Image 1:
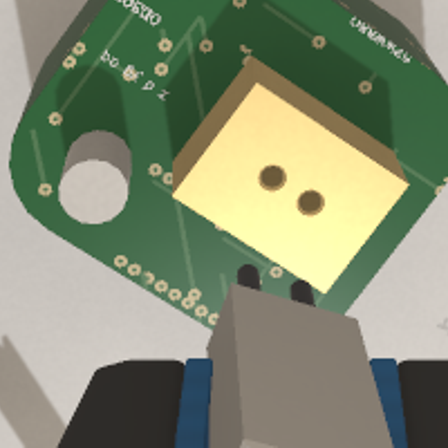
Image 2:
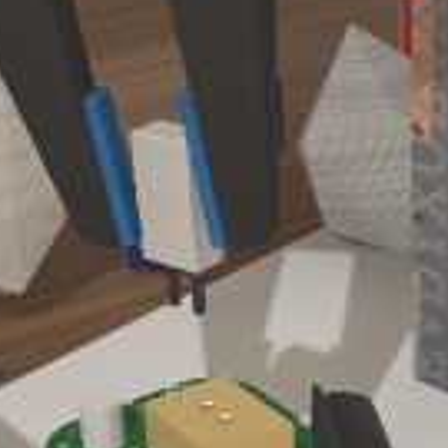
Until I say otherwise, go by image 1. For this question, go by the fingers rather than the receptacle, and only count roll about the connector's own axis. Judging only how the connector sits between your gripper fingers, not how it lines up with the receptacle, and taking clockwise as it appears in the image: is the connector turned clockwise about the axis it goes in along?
Yes

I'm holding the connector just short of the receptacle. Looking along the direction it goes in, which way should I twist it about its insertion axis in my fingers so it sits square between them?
Counterclockwise

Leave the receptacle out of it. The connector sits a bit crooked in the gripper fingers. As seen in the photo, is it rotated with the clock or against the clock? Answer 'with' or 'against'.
with

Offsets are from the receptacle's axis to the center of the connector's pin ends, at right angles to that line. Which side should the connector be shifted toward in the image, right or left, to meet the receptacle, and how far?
Right, 3.3 mm

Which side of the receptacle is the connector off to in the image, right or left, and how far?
Left, 3.3 mm

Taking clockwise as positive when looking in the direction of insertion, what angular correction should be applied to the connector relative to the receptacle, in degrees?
16°

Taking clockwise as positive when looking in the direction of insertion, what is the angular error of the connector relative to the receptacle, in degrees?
-16°

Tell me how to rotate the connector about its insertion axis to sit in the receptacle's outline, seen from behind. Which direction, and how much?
Clockwise, 16 degrees
